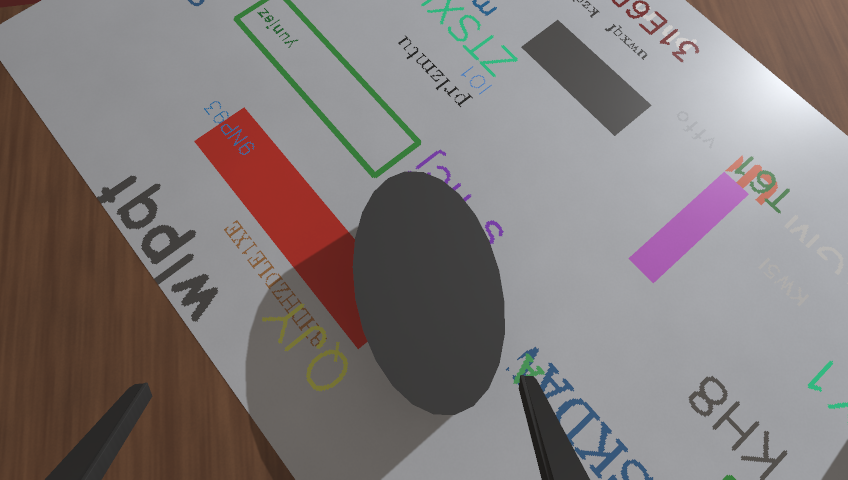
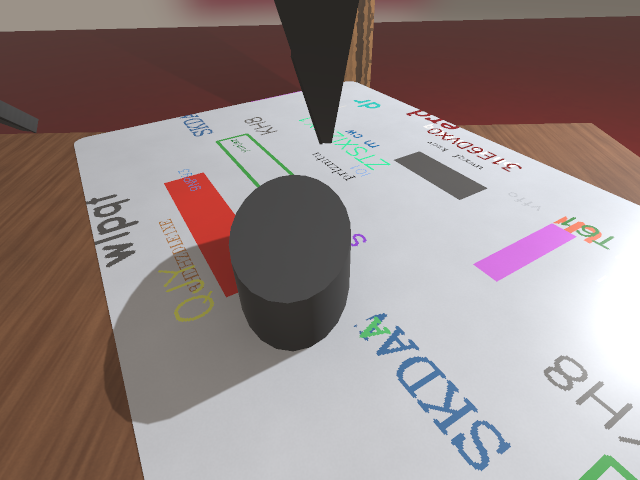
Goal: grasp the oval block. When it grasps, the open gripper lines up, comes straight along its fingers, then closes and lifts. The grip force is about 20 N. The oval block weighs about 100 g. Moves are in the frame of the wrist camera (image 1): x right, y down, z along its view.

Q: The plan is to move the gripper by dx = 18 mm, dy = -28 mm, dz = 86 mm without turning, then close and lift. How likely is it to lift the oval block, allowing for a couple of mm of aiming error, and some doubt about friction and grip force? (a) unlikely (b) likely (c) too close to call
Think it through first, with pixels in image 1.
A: Open fingertips: [310, 257] and [524, 253]
Their height above the table: 14 mm
Way in: clear.
The fingers overlap it by 23 mm from their tips.
Width at the pads: 55 mm
Once gripped, the pads press on it head-on.
Weight: about 100 g
Center of mass: [427, 292]
The pads can hold that.
Answer: b

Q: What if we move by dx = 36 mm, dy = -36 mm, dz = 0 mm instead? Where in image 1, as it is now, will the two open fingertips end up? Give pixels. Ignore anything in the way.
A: [303, 234] and [670, 228]
